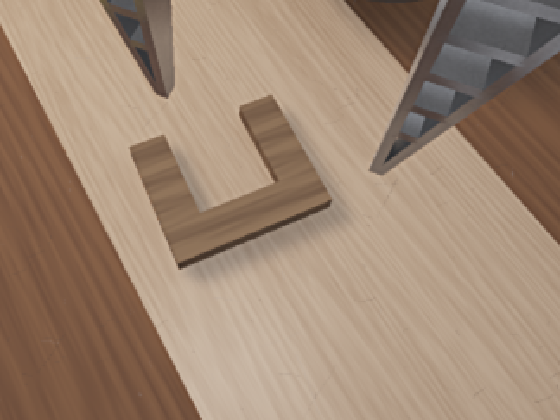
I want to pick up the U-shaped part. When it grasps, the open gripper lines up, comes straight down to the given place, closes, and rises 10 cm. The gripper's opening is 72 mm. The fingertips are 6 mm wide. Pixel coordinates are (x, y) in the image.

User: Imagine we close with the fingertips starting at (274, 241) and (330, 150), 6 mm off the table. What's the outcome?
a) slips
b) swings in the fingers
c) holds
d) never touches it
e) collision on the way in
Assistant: a
